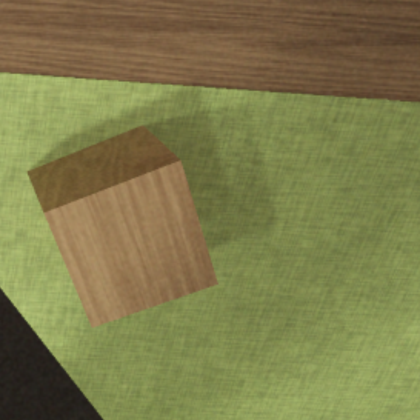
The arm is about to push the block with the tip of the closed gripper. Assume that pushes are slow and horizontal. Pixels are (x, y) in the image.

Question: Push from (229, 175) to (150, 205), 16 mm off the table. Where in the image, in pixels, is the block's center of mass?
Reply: (117, 225)

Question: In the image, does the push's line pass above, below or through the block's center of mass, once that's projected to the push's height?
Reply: Through it

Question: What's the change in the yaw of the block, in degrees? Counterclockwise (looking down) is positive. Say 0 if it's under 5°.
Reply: 0
